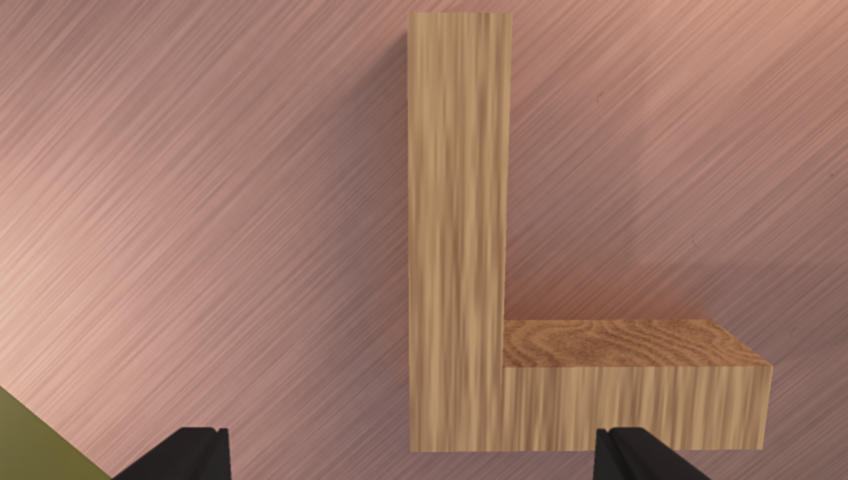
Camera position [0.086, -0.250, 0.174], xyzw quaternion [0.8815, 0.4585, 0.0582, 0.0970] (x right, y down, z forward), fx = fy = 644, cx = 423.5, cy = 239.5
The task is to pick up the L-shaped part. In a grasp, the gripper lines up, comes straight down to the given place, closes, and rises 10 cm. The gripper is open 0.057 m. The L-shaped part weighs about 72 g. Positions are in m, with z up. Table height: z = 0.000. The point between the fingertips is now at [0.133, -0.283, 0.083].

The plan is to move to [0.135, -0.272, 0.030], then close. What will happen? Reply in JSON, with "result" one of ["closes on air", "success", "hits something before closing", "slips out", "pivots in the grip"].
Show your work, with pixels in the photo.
Open fingertips: [336, 316] and [576, 317]
Their height above the table: 0.030 m
Way in: clear.
The fingers overlap it by 0.003 m from their tips.
Width at the pads: 0.021 m
Once gripped, the pads press on it head-on.
Weight: about 72 g
Center of mass: [517, 292], 0.016 m horizontally from the middle of where it's gripped
The pads can hold that.
Answer: {"result": "success"}
